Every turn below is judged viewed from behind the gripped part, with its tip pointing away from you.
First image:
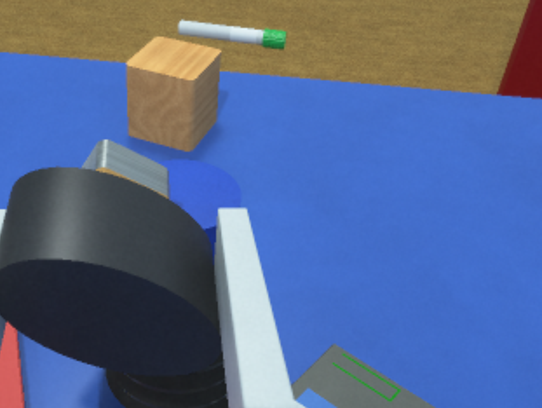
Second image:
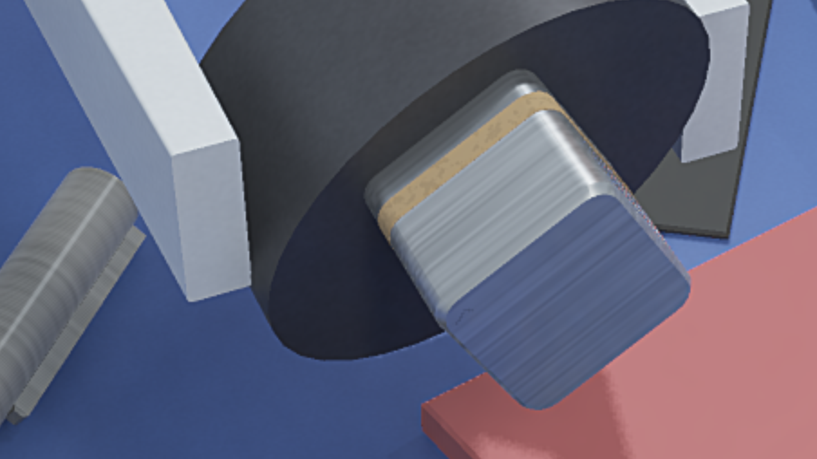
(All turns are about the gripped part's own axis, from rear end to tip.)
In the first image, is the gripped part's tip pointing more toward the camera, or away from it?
Away

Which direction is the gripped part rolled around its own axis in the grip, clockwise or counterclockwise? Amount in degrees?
Clockwise, 31°

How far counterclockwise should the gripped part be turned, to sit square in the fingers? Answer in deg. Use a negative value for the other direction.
31
